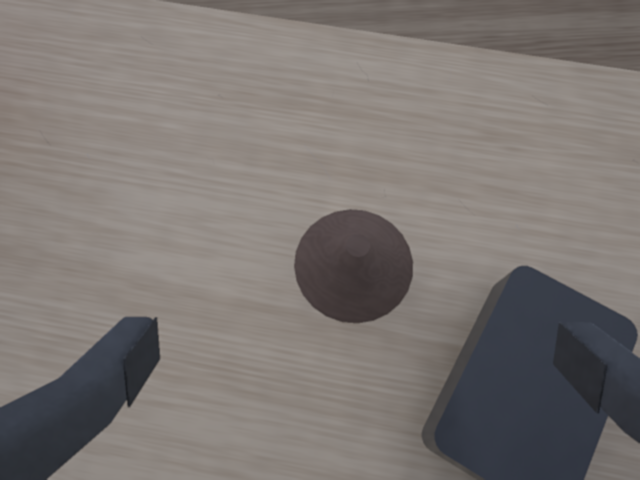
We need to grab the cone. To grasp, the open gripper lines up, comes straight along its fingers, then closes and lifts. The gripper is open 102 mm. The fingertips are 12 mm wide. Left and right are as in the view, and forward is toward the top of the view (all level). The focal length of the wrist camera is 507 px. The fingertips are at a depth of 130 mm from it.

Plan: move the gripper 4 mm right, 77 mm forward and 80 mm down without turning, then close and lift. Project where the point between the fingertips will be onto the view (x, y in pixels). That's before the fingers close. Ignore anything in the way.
[348, 197]

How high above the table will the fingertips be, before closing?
28 mm

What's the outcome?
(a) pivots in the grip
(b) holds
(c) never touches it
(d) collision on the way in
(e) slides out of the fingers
c

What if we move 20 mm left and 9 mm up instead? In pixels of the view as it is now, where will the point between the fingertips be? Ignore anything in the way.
[276, 334]

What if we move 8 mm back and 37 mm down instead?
[349, 383]

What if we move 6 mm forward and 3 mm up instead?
[357, 316]

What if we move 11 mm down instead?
[354, 346]

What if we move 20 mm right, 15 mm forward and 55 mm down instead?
[399, 323]

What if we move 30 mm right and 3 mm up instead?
[477, 339]

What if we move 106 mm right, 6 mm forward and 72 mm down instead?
[611, 352]

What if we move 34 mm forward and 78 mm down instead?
[341, 288]
